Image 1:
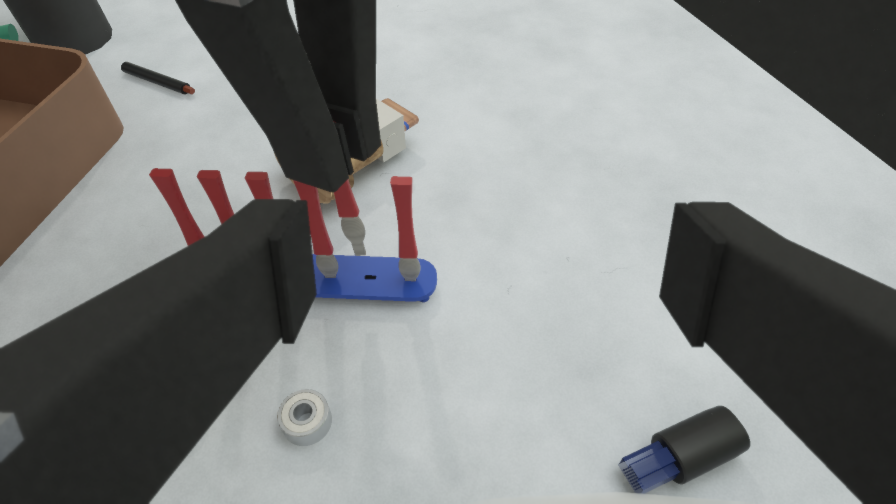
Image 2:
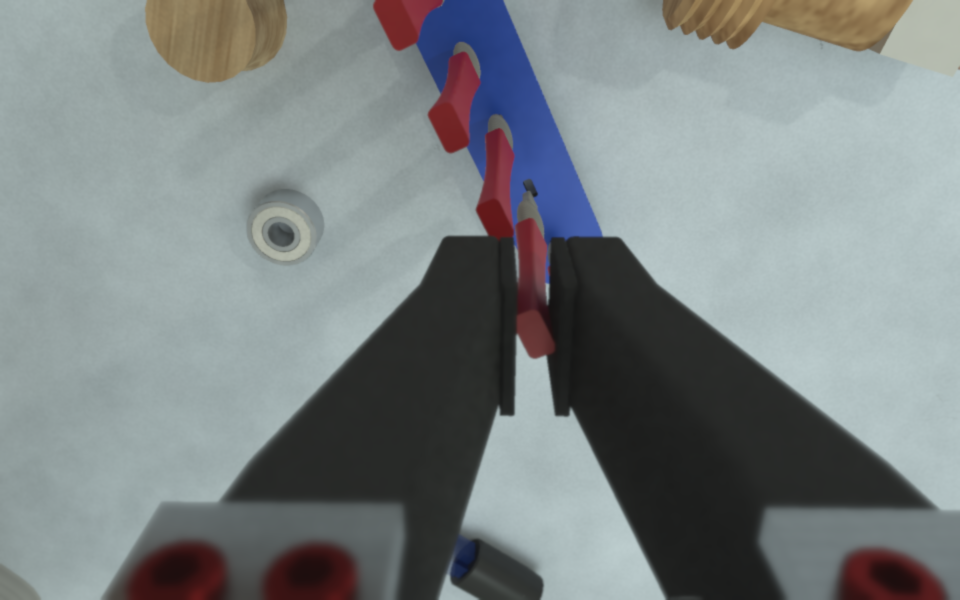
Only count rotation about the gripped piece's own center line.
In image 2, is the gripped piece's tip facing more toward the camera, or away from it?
Away
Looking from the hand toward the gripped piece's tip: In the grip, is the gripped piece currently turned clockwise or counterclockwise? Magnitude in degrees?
Counterclockwise, 25.7°
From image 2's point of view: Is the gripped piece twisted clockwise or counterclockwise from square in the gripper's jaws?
Counterclockwise
